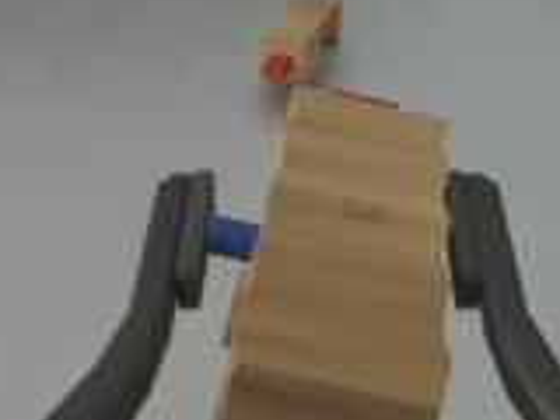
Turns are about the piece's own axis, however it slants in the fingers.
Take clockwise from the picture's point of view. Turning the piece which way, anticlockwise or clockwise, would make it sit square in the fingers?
Anticlockwise
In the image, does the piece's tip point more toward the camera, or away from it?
Away
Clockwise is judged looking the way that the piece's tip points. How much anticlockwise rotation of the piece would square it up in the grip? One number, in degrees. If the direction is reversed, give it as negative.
12
